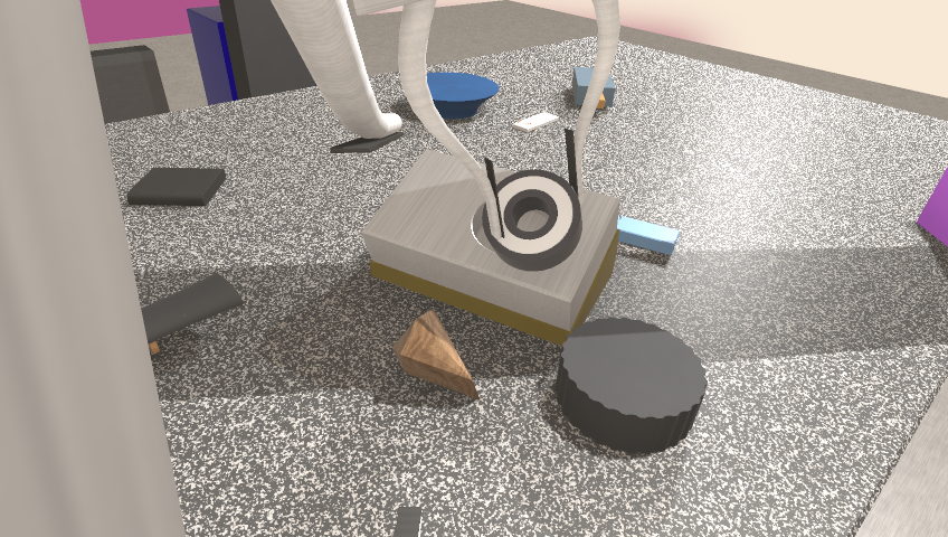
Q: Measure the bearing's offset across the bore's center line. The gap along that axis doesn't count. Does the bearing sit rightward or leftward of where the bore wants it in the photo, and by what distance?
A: Rightward, 9 mm
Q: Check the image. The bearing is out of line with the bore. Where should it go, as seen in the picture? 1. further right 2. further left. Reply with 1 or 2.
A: 2
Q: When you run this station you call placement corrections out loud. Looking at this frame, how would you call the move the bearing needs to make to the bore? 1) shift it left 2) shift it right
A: 1
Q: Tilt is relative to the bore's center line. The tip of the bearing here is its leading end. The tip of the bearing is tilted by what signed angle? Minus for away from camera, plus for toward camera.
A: -20°
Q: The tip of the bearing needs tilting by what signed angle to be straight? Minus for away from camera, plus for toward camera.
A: +20°
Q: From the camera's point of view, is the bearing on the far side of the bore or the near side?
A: The near side
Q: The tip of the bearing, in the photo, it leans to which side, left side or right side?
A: right
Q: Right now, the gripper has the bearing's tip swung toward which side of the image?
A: Right
